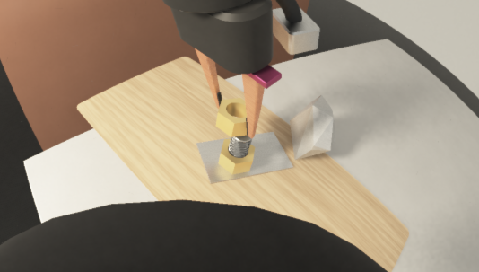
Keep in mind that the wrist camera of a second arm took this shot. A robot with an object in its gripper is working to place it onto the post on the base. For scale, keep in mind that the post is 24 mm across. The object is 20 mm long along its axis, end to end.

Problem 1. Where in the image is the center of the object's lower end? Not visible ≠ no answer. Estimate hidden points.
[234, 123]
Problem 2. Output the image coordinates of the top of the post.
[242, 133]
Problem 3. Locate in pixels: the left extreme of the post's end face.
[233, 131]
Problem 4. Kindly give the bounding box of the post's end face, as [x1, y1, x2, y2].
[232, 126, 252, 140]
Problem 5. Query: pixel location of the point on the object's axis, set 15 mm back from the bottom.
[236, 113]
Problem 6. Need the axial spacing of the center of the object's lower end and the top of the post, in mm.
4.1
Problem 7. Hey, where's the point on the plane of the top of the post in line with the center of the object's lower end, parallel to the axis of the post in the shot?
[233, 126]
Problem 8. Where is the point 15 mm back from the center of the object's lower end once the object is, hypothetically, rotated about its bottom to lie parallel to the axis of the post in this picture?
[236, 113]
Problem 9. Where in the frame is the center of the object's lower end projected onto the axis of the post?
[243, 130]
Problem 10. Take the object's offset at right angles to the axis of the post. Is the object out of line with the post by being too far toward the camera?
No
